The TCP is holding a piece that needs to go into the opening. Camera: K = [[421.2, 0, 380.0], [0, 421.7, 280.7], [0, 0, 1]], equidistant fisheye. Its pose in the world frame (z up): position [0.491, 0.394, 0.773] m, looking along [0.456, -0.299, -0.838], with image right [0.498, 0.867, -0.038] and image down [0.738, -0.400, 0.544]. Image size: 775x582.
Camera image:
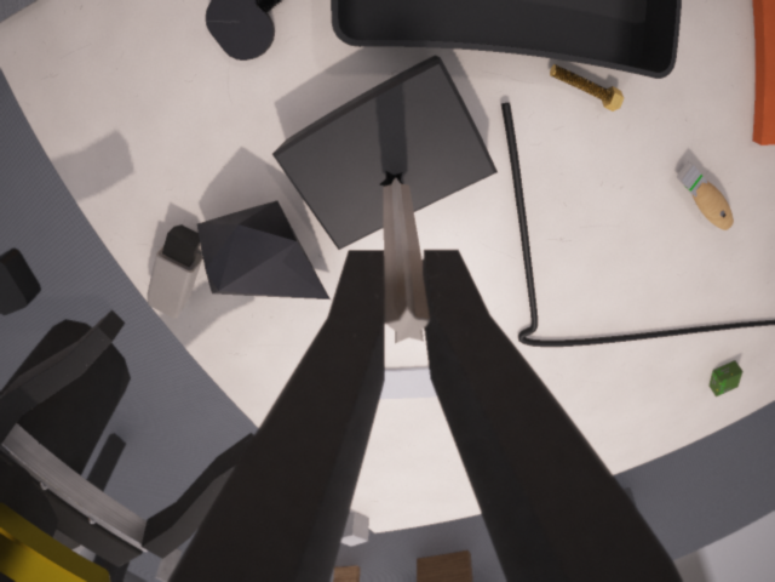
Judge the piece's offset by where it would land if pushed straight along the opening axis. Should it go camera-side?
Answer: Yes.
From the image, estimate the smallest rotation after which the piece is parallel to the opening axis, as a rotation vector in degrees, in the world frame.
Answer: [2, 0, 0]
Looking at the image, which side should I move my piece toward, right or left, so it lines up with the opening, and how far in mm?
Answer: Left, 1.5 mm
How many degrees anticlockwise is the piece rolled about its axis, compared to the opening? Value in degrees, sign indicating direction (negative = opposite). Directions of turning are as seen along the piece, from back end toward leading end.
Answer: -25
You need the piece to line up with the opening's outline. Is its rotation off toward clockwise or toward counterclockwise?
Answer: It's off toward clockwise.
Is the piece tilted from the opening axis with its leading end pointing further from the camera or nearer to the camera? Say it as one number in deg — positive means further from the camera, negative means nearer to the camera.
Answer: 1
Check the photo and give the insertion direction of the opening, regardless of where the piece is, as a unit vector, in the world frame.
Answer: [0.00, 0.00, -1.00]
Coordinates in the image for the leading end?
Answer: [396, 189]
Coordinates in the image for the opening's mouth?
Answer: [392, 182]
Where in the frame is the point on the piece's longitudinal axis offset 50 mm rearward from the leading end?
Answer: [401, 249]
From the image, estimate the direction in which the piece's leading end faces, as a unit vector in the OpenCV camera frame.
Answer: [0.00, -0.52, 0.85]
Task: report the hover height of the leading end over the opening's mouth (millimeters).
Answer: 5.1 mm
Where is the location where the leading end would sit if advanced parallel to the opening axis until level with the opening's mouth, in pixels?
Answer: [396, 185]
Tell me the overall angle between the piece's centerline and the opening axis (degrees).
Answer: 2°
